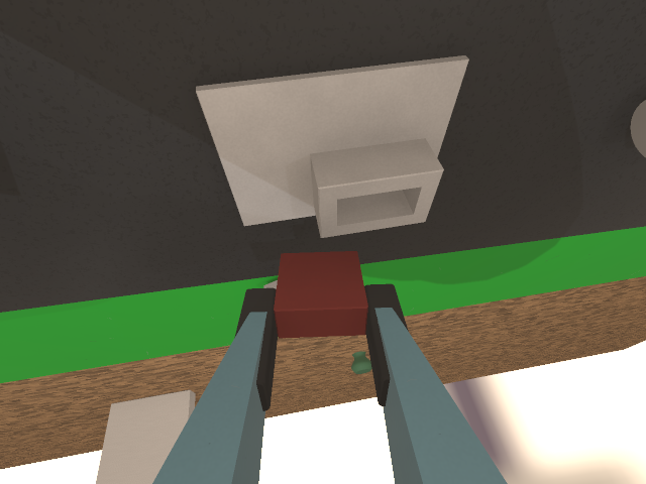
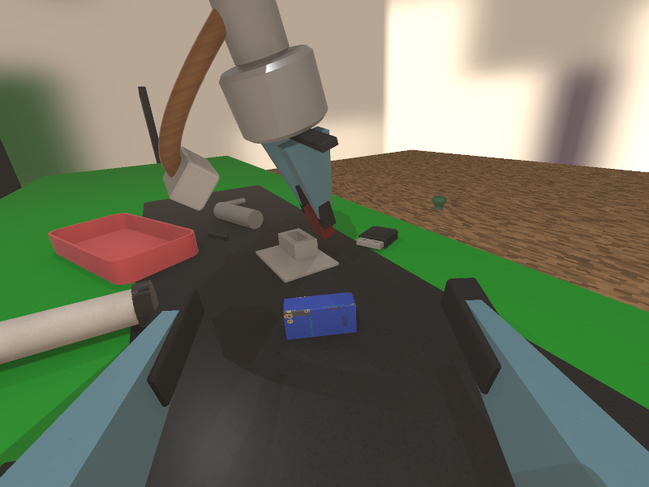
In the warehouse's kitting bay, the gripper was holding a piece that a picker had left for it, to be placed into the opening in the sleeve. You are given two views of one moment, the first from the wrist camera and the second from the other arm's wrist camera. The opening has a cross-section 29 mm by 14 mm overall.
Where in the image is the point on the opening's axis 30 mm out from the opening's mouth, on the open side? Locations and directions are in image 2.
[294, 208]
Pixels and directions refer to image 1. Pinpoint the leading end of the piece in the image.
[319, 265]
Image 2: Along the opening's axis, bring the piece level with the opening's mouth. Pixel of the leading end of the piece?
[323, 237]
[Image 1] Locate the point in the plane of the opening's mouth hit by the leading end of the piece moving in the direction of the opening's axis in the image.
[316, 249]
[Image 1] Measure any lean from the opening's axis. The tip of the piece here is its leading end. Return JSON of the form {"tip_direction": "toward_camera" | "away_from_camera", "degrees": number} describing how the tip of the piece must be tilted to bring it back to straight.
{"tip_direction": "toward_camera", "degrees": 20}
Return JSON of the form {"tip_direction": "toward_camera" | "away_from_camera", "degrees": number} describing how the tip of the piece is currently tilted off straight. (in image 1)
{"tip_direction": "away_from_camera", "degrees": 20}
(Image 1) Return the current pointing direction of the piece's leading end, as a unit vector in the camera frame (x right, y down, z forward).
[-0.03, -0.57, 0.82]
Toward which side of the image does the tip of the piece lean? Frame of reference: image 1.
Right
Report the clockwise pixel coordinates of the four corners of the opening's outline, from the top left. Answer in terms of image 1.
[337, 199], [421, 186], [413, 214], [336, 226]
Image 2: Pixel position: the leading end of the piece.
[323, 231]
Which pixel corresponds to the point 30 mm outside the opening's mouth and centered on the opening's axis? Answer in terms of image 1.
[405, 281]
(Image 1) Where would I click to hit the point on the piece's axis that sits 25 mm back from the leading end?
[321, 315]
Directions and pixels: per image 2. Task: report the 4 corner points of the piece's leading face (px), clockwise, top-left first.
[311, 228], [321, 223], [334, 233], [324, 239]
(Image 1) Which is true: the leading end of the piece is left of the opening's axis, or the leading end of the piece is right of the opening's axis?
Left
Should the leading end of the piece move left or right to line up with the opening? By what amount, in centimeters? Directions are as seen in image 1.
Right, 2.6 cm
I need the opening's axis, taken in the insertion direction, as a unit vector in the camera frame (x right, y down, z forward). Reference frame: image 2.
[0.06, 0.92, 0.38]
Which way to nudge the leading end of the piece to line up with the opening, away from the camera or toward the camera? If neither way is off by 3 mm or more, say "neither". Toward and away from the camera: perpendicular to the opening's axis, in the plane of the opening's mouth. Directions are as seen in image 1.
Toward
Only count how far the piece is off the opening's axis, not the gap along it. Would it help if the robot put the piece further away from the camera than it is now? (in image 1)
No
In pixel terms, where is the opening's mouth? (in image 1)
[377, 207]
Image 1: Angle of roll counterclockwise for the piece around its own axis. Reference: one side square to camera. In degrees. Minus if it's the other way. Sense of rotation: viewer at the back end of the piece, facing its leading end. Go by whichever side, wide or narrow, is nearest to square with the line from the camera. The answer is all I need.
0
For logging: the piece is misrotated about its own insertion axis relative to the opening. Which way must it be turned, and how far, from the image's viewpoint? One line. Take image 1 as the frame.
counterclockwise 2 degrees
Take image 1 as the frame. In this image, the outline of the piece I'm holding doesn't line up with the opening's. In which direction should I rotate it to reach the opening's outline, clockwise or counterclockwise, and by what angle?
Counterclockwise, 2°.
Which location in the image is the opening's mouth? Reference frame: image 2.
[296, 235]
